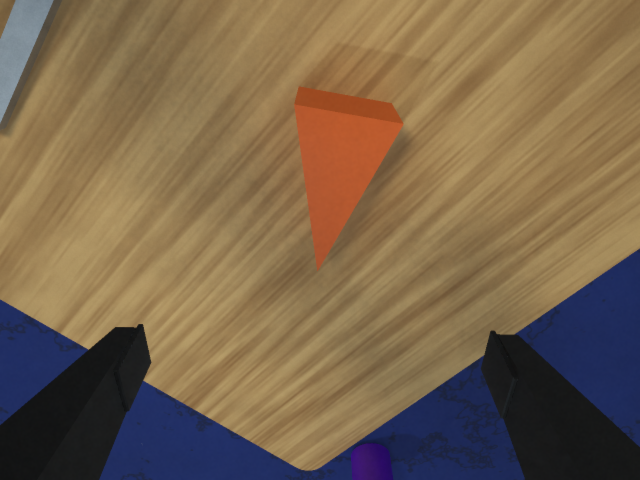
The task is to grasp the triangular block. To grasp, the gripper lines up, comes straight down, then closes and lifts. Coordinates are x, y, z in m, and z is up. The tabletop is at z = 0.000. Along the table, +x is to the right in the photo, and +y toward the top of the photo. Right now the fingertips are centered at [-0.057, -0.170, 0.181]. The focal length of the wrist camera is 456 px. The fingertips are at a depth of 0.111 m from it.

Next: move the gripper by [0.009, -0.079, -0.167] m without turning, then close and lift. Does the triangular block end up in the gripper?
No
